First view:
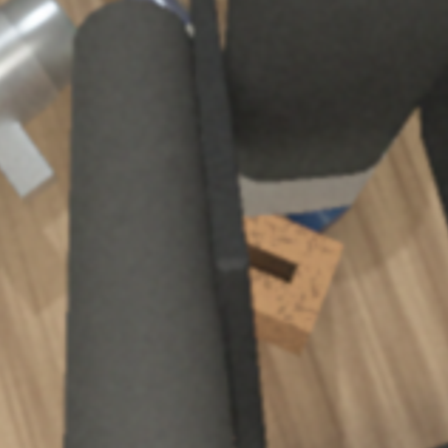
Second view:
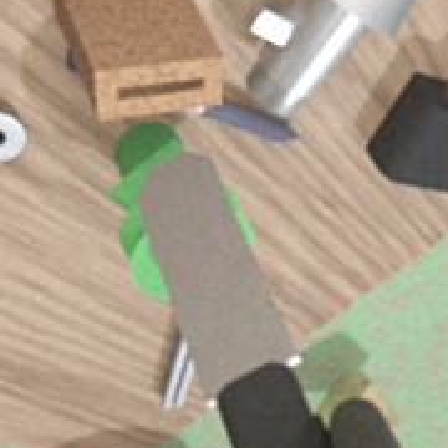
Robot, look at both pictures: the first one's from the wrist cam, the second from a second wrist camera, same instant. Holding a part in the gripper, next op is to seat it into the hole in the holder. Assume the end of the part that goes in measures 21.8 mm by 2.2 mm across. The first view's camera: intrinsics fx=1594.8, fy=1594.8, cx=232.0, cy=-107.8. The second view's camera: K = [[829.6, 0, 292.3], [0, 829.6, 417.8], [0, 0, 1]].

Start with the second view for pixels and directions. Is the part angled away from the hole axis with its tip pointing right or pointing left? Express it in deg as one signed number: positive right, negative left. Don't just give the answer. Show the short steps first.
Tip at (165, 160)
50 mm back along its center line: (223, 305)
If it were straight, that would be at (231, 306)
The difference has a component of 7.1 px left
At about 4.45 px/mm, that's 7.1 / 4.45 = 1.6 mm
Its tail end leans asin(1.6 / 50) = 2° that way, so its tip points right
Answer: 2
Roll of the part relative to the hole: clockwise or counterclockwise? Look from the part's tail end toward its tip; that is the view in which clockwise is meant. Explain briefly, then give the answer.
Across its tip, its midline runs from (148, 169) to (182, 150)
Matched to the hole, that would run from (146, 162) to (184, 158)
So it's rolled about 28° counterclockwise
Answer: counterclockwise
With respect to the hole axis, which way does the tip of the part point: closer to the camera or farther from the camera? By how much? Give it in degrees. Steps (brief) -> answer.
If it were straight, the part would be seen about 43° from end-on
It's seen about 41° from end-on
Its tail end leans 43 - 41 = 2° closer to the camera, so its tip points farther from the camera
Answer: farther, 2 degrees
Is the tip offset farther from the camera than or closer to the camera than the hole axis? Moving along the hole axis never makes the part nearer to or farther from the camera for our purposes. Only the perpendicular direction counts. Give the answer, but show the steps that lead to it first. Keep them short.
Tip at (165, 160), hole at (161, 88)
Gap along the axis ≈ 21.9 mm
Pushed straight in, it lands at (141, 106)
Its miss has a component of 7.0 px farther from the camera
Scale that way ≈ 3.17 px/mm
Offset = 7.0 / 3.17 = 2.2 mm
Answer: farther
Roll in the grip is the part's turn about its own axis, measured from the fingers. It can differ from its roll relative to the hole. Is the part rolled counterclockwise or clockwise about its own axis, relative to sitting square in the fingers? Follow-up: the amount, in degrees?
clockwise, 1 degree
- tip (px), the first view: (271, 211)
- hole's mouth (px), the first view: (227, 246)
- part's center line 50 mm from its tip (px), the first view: (290, 156)
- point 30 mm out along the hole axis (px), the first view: (225, 215)
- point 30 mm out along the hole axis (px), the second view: (196, 164)
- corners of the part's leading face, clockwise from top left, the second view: (147, 168), (181, 149), (183, 152), (149, 171)
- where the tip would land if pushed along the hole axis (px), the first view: (269, 233)
